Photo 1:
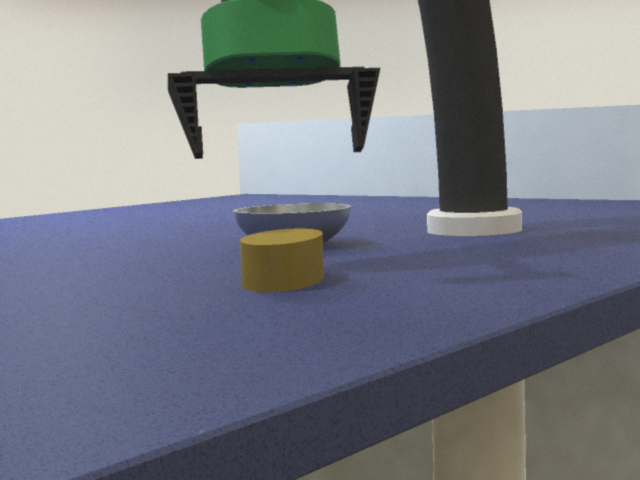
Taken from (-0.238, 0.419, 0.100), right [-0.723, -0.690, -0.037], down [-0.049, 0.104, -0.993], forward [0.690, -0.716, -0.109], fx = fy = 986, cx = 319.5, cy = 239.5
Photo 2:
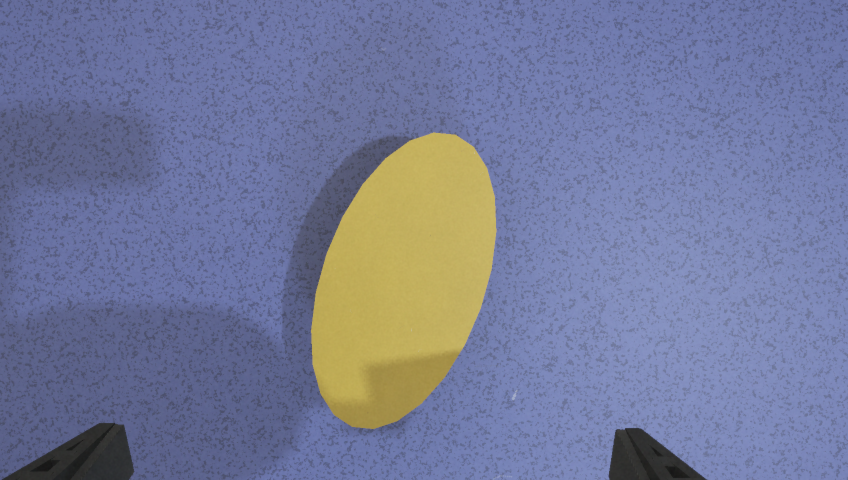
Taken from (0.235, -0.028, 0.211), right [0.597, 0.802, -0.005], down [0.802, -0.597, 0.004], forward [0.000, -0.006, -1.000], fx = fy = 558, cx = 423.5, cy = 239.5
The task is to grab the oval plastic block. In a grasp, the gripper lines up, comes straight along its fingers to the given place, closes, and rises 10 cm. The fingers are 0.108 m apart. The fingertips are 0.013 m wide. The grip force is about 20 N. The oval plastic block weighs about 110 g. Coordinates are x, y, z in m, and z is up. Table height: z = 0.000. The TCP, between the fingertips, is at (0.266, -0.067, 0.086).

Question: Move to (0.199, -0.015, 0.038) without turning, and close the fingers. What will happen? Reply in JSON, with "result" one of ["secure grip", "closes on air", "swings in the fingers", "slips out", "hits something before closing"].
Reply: {"result": "closes on air"}

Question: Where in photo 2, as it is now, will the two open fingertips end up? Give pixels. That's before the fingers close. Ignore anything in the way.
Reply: (218, 116) and (566, 118)
